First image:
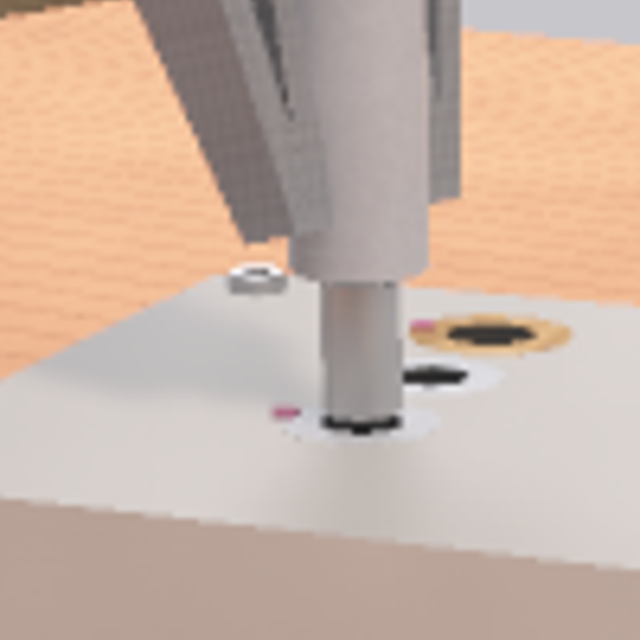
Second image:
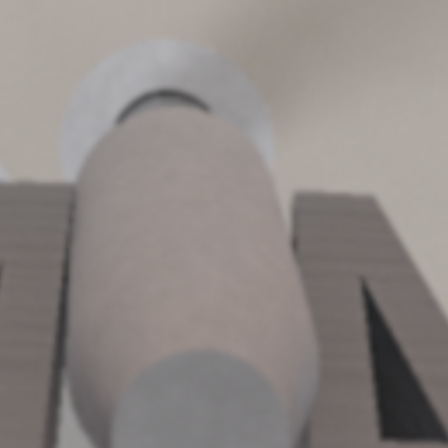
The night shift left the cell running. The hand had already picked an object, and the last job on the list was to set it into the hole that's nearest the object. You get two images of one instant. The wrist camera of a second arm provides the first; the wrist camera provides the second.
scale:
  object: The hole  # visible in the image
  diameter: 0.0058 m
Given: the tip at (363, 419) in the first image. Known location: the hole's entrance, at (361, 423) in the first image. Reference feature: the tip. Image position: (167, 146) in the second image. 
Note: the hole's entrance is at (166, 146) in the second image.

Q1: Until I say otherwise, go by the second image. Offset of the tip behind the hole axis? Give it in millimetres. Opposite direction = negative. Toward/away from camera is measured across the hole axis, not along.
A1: -0.1
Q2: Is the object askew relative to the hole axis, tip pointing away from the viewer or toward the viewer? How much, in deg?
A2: 1° away
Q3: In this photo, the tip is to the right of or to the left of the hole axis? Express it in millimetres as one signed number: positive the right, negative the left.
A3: 0.0
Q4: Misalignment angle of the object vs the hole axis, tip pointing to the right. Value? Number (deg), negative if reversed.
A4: -3
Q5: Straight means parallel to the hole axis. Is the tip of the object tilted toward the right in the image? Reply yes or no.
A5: no
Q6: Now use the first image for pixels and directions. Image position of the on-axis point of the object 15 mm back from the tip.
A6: (358, 208)
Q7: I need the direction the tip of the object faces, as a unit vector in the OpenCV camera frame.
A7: [0.00, 0.97, 0.26]
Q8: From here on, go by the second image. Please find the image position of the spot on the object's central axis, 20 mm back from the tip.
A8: (182, 275)
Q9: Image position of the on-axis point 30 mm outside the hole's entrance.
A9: (155, 373)
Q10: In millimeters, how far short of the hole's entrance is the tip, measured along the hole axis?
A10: 0.2 mm
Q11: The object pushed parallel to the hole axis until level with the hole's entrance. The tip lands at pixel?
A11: (167, 144)
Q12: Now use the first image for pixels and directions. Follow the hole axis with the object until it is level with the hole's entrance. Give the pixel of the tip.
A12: (363, 423)
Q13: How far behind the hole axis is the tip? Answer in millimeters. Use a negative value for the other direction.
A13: -0.1
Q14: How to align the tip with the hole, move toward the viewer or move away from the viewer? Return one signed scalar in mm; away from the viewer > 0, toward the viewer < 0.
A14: 0.1
